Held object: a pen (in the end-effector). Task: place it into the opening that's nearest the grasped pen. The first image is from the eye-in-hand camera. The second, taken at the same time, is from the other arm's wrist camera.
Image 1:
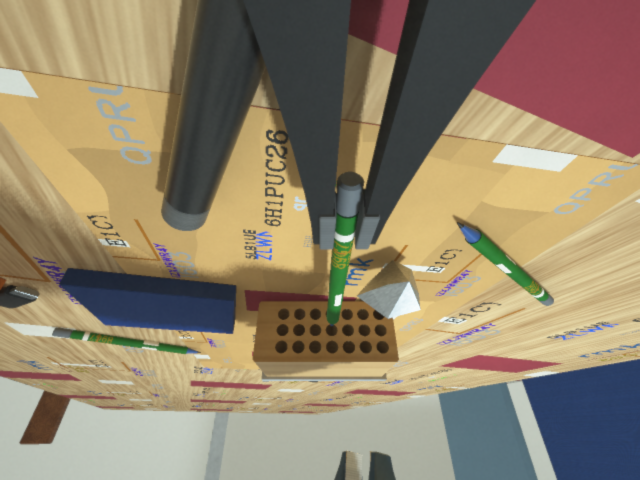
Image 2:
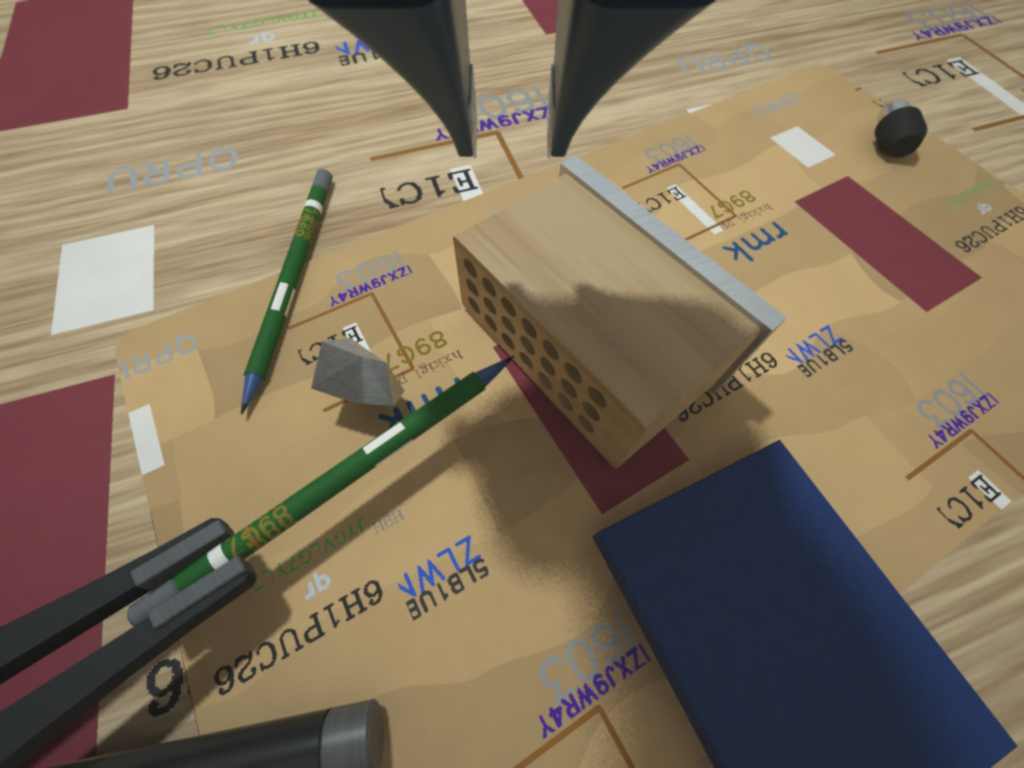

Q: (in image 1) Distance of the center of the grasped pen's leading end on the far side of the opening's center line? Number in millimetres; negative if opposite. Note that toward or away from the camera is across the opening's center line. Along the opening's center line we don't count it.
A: 1

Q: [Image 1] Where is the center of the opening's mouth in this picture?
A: (331, 330)

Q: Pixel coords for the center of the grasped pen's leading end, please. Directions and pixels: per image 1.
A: (331, 326)

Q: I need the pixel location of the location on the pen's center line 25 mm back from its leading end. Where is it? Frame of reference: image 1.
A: (333, 314)

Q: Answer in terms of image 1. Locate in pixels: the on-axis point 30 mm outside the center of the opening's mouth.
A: (333, 316)

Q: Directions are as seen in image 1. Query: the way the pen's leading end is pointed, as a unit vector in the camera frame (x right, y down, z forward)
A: [-0.01, 0.56, 0.83]

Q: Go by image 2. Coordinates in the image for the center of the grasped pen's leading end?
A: (513, 356)

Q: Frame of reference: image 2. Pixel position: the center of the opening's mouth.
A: (527, 345)

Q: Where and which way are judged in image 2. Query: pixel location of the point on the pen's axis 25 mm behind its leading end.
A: (462, 392)

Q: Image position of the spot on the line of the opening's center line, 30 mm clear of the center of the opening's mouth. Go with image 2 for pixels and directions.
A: (466, 387)

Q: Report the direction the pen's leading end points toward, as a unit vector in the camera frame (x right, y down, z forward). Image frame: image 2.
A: [0.78, -0.56, 0.30]

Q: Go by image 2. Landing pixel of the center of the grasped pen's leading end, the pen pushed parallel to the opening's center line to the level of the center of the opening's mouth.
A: (527, 346)

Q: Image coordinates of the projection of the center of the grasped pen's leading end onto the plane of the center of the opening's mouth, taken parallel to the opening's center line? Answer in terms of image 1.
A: (331, 329)
